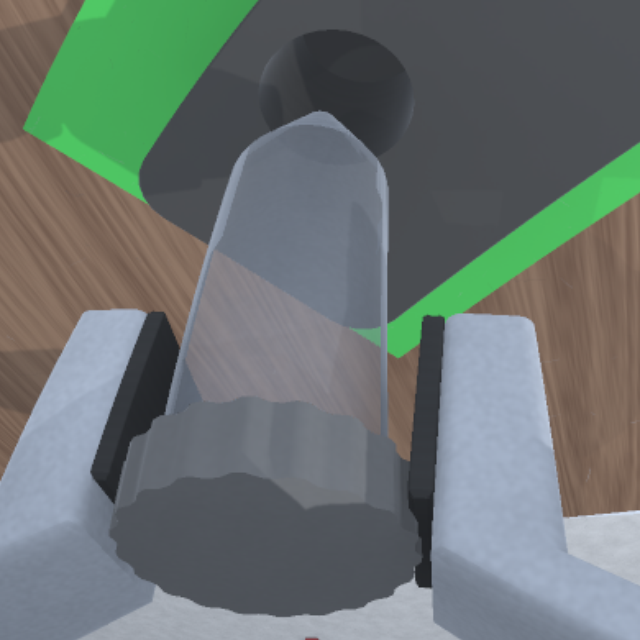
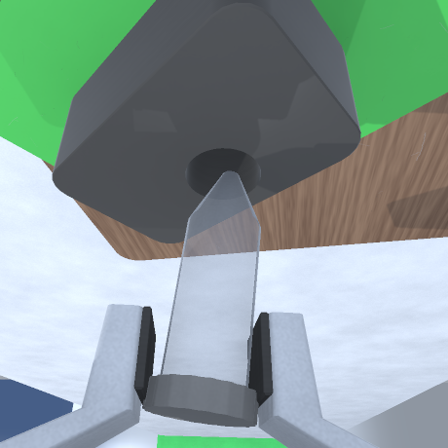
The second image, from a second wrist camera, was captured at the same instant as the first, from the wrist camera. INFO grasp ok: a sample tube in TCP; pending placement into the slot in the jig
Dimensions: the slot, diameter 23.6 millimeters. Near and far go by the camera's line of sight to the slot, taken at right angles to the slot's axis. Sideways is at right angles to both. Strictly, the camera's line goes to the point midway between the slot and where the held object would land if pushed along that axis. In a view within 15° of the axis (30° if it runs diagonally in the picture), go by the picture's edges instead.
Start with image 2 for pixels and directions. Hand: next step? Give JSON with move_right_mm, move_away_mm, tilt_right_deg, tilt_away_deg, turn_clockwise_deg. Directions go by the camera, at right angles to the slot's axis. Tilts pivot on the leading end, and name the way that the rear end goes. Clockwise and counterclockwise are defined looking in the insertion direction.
{"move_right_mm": -2.3, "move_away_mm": 2.7, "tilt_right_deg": 6, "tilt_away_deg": 0, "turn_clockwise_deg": 0}
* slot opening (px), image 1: (335, 100)
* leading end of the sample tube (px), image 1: (320, 126)
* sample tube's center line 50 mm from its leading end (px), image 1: (281, 378)
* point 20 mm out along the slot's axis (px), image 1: (308, 172)
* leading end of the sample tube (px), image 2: (230, 176)
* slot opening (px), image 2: (223, 176)
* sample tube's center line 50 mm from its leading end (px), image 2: (209, 335)
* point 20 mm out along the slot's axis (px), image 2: (222, 230)
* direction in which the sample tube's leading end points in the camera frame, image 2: [0.14, -0.89, 0.44]
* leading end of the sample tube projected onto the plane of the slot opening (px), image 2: (230, 169)
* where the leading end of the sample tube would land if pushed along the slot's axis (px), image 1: (323, 117)
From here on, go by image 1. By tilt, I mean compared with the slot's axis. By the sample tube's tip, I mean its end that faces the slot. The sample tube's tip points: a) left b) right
a
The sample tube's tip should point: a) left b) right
b
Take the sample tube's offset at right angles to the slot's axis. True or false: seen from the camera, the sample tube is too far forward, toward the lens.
False
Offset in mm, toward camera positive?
-3.5 mm
